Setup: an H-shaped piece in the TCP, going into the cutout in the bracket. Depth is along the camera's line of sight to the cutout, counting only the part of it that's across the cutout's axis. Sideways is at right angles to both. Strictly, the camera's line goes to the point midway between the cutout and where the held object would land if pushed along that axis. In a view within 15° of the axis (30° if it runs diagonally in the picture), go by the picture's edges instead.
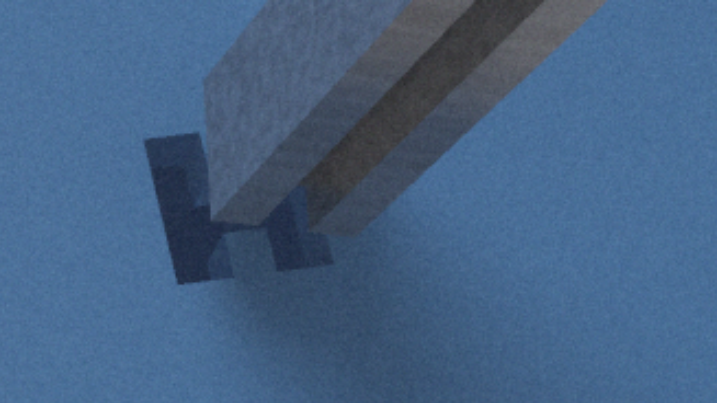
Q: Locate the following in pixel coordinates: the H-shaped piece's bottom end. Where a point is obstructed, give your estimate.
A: (278, 159)
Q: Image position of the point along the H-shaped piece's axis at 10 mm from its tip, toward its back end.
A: (339, 93)
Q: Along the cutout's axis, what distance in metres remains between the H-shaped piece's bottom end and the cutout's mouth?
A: 0.005 m
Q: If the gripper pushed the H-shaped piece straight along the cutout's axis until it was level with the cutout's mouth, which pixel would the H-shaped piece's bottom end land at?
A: (262, 187)
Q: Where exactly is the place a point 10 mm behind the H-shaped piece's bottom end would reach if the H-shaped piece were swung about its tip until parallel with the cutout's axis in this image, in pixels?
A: (316, 93)
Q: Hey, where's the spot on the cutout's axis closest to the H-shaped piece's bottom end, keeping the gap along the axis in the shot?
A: (253, 173)
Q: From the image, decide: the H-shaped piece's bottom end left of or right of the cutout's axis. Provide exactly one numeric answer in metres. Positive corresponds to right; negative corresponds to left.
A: 0.001
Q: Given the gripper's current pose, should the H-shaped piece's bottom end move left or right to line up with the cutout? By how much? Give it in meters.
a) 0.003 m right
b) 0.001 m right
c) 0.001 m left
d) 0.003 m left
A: c
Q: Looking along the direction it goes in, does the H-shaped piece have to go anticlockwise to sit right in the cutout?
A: Yes
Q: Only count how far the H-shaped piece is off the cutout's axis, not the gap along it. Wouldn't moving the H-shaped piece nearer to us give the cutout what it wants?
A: Yes
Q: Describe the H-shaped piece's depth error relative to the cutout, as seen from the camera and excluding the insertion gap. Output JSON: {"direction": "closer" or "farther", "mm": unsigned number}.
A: {"direction": "farther", "mm": 2}
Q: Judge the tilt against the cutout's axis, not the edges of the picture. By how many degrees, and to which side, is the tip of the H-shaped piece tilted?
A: 8° to the left
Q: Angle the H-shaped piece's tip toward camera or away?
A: away
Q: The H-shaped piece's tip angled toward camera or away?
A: toward
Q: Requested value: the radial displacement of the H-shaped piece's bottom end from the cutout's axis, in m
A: 0.002
